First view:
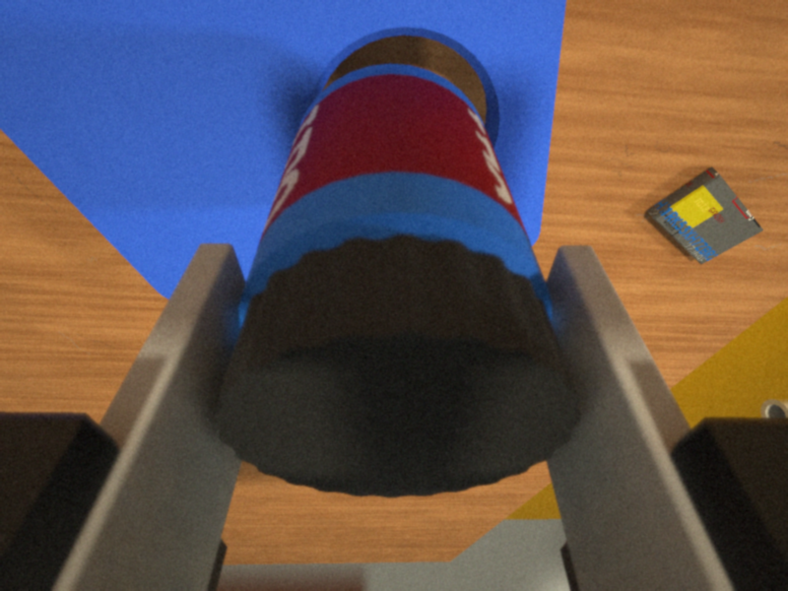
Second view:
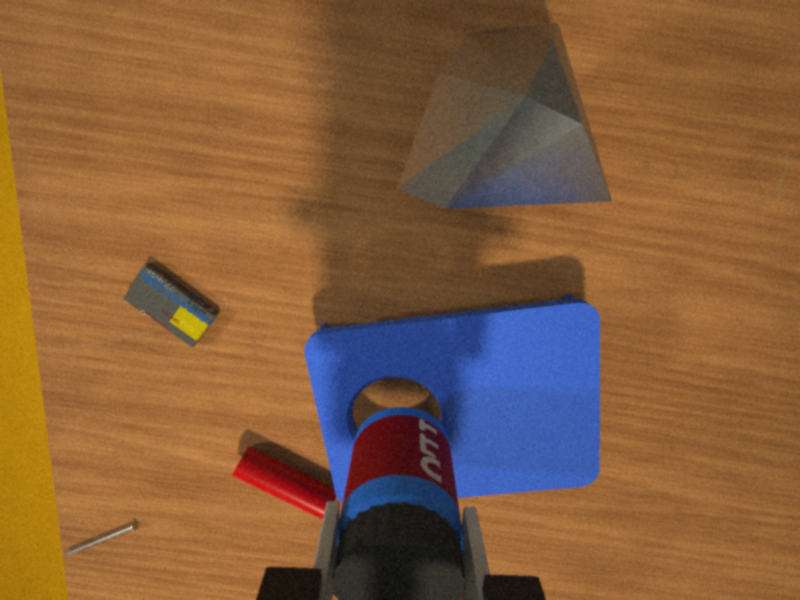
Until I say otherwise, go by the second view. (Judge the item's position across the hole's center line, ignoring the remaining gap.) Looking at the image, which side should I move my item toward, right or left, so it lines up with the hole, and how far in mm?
Left, 3.1 mm
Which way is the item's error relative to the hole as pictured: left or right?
Right
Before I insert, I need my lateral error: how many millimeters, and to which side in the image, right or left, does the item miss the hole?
3.1 mm, right
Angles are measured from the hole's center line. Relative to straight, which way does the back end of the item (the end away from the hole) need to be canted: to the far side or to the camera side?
Camera side
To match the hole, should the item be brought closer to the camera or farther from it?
Closer
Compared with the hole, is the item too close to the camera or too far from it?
Too far
